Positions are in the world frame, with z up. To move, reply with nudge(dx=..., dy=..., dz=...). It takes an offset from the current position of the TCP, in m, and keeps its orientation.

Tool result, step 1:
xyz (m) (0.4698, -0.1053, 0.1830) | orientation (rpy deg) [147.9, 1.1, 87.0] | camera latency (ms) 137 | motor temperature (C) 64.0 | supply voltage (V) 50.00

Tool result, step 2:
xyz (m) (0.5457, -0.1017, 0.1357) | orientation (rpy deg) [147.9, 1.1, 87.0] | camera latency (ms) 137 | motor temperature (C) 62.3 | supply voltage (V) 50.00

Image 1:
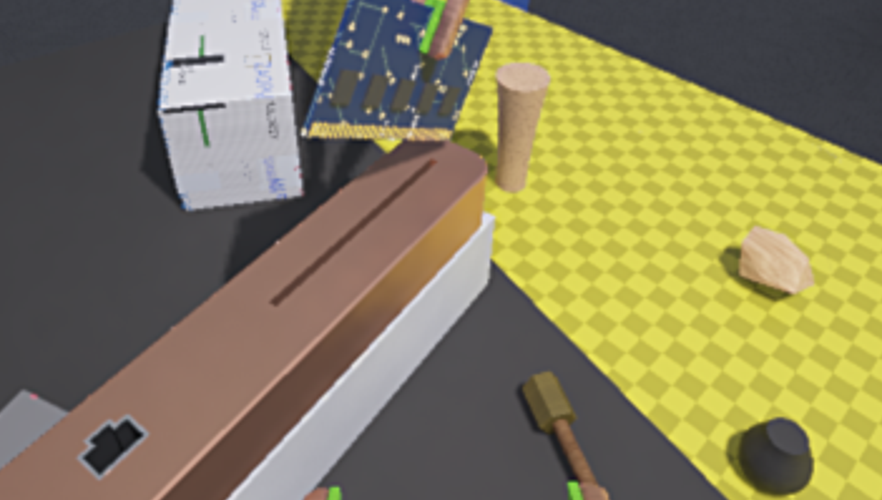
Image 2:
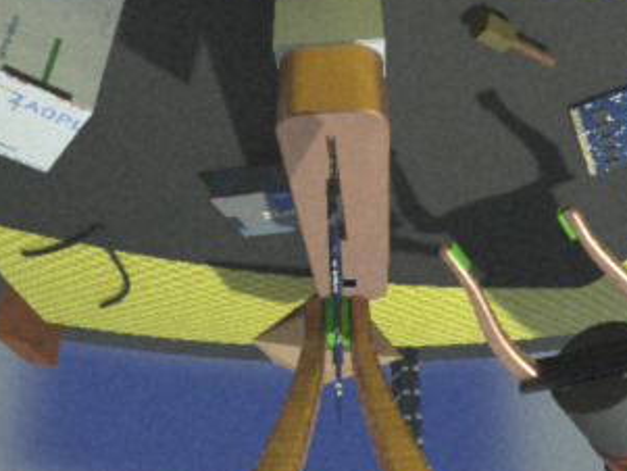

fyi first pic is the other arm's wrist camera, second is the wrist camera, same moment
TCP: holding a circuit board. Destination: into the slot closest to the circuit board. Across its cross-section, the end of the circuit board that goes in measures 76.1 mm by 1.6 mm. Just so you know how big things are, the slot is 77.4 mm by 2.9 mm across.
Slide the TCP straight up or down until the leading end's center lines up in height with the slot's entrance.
nudge(dx=0.0000, dy=0.0000, dz=-0.0250)
